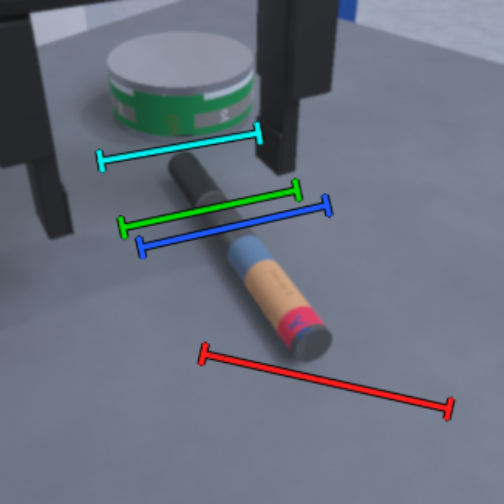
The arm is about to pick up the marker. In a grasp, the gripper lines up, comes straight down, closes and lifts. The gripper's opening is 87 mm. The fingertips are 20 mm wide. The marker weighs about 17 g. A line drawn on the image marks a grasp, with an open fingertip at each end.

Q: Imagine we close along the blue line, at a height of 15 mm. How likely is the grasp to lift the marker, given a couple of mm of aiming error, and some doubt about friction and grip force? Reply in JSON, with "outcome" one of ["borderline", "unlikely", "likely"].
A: {"outcome": "unlikely"}
